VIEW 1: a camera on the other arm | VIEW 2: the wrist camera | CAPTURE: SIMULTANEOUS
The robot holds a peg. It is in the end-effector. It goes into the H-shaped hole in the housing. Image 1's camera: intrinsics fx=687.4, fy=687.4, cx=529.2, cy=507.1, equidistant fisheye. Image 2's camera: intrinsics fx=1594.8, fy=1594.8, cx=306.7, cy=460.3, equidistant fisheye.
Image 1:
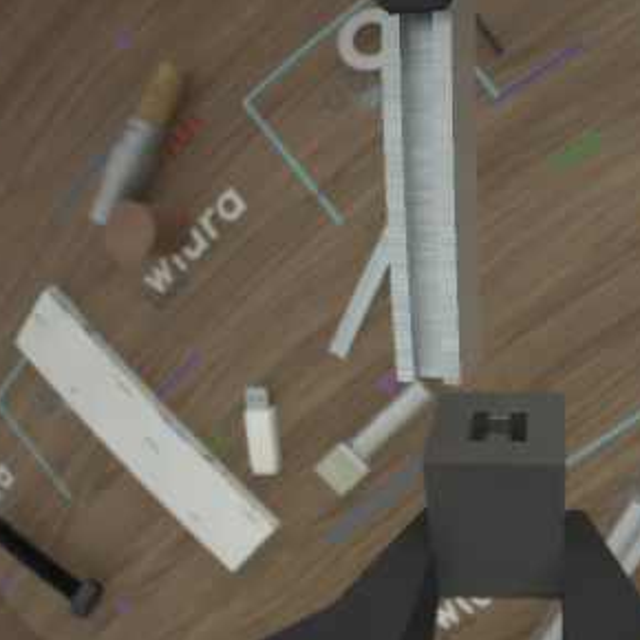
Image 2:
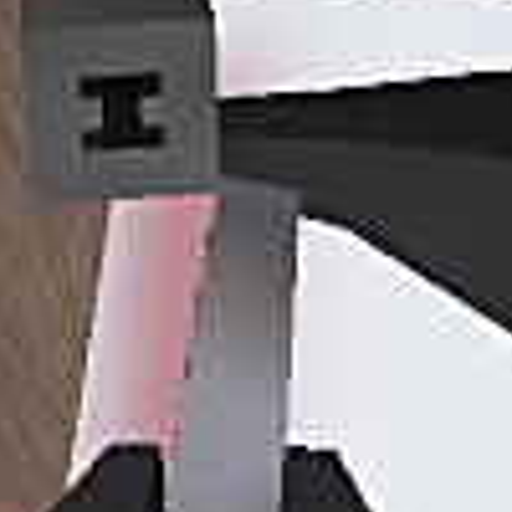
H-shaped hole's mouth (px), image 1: [498, 424]
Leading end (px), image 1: [440, 372]
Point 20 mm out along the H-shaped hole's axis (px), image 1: [493, 305]
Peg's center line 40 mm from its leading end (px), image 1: [430, 56]
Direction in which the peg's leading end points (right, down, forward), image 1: [0.00, 0.87, 0.49]
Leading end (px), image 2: [251, 219]
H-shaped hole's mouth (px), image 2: [122, 113]
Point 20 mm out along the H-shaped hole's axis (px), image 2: [131, 190]
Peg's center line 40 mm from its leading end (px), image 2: [227, 439]
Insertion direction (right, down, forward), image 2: [-0.15, -0.57, 0.81]
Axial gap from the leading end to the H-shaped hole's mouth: 16 mm
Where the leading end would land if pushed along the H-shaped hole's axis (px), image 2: [235, 157]
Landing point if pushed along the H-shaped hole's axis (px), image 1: [449, 470]
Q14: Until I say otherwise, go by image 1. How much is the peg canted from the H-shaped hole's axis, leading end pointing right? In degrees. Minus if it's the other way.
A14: -1
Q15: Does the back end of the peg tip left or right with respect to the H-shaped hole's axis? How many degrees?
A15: Right, 1°
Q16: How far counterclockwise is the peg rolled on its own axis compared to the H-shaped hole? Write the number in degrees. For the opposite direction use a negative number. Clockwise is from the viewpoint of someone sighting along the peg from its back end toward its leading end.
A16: -12
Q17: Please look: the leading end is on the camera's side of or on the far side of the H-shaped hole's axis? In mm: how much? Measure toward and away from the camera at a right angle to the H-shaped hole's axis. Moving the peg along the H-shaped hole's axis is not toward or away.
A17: Camera's side, 11 mm
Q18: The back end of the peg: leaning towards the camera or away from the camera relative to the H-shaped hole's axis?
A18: Away
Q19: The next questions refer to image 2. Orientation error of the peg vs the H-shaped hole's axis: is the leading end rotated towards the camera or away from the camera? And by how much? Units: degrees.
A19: Away, 1°
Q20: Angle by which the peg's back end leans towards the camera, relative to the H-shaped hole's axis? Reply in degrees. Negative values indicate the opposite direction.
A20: 1
